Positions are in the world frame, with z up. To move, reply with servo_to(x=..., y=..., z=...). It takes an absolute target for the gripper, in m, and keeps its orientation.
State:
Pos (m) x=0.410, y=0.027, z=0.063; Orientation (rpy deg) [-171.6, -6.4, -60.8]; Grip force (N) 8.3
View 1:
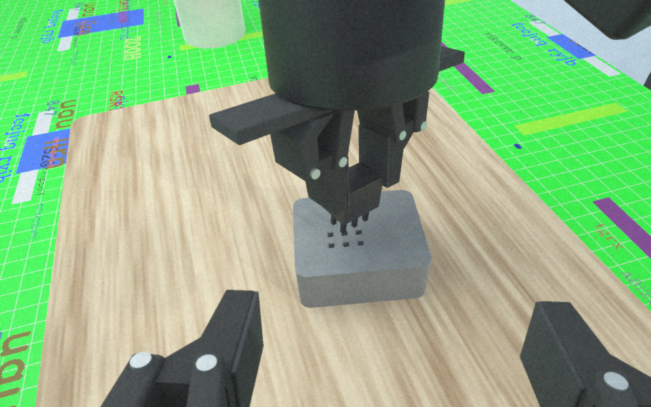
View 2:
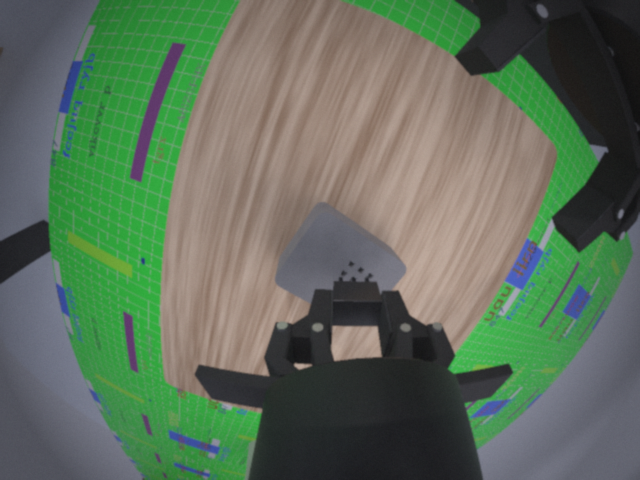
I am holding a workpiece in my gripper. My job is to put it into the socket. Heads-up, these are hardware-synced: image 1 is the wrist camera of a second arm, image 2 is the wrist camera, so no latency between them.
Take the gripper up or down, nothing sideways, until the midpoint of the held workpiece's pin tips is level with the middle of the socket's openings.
servo_to(x=0.410, y=0.027, z=0.053)
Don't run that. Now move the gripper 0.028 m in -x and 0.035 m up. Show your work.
Now at x=0.410, y=0.027, z=0.063
Move by x=-0.028, y=0.000, z=0.035
x: 0.410 - 0.028 = 0.382
y: 0.027 + 0.000 = 0.027
z: 0.063 + 0.035 = 0.098
=> servo_to(x=0.382, y=0.027, z=0.098)
